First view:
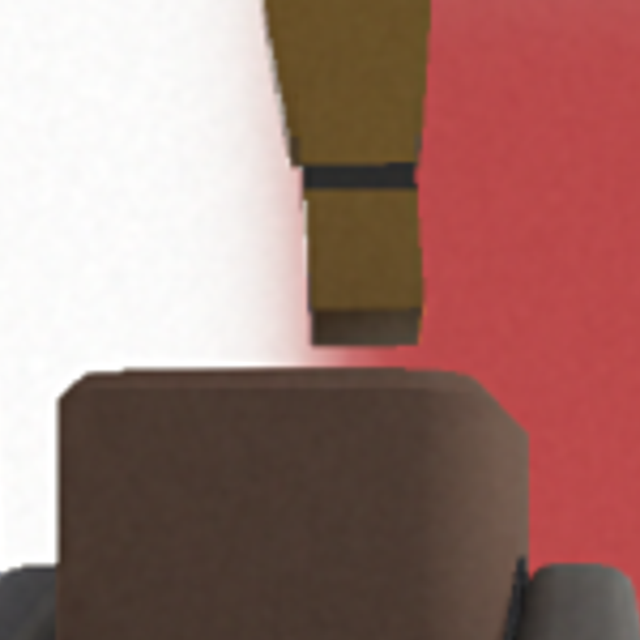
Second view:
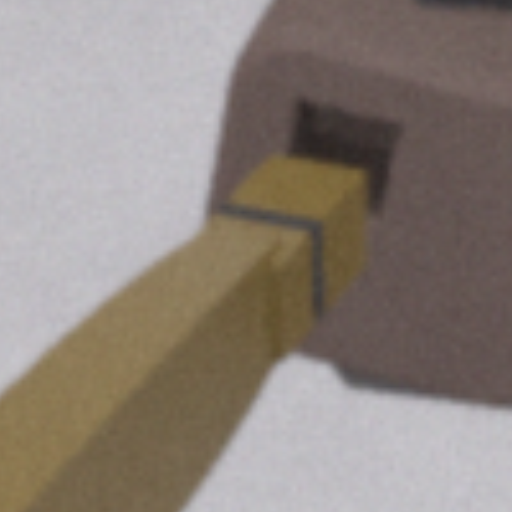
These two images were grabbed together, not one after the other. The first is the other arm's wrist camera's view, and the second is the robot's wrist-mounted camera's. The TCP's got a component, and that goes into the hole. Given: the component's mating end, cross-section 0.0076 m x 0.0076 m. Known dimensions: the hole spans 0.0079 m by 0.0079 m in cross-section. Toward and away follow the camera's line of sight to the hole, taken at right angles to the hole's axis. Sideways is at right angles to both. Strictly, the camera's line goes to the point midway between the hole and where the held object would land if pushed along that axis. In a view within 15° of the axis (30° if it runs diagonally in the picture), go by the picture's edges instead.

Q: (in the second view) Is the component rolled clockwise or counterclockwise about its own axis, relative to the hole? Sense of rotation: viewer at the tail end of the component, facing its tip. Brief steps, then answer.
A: Across its tip, its midline runs from (275, 199) to (368, 216)
Matched to the hole, that would run from (275, 190) to (367, 225)
So it's rolled about 12° counterclockwise
Final answer: counterclockwise

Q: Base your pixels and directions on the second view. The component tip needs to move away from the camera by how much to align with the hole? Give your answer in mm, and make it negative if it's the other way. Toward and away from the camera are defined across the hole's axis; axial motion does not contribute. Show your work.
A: The second view: tip at (321, 207), hole at (338, 163)
The first view: tip at (366, 328), hole at (386, 407)
Let g be the gap along the axis, d the offset away from the second view's camera, and s the offset to the right in the second view
s ≈ 0.3 mm
In the second view it looks 3.5 mm out along the axis: 0.44 g + 0.9 d = 3.5
In the first view it looks 5.3 mm out along the axis: 0.99 g - 0.05 d + 0.11 s = 5.3
Solving: g = 5.4 mm, d = 1.3 mm
Final answer: -1.3

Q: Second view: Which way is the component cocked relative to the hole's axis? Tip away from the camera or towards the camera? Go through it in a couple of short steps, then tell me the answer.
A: Tip at (321, 207)
30 mm back along its center line: (145, 402)
If it were straight, that would be at (234, 393)
The difference has a component of 52.6 px away from the camera
At about 12.79 px/mm, that's 52.6 / 12.79 = 4.1 mm
Its tail end leans asin(4.1 / 30) = 8° that way, so its tip points towards the camera
Final answer: towards
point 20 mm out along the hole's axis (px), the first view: (386, 117)
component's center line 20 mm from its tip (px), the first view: (349, 61)
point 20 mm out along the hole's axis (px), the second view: (284, 276)
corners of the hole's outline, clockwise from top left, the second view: (297, 101), (398, 129), (377, 223), (279, 195)
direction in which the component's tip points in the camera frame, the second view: [0.37, -0.60, 0.71]
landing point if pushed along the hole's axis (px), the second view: (335, 178)
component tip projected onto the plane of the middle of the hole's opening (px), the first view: (366, 406)
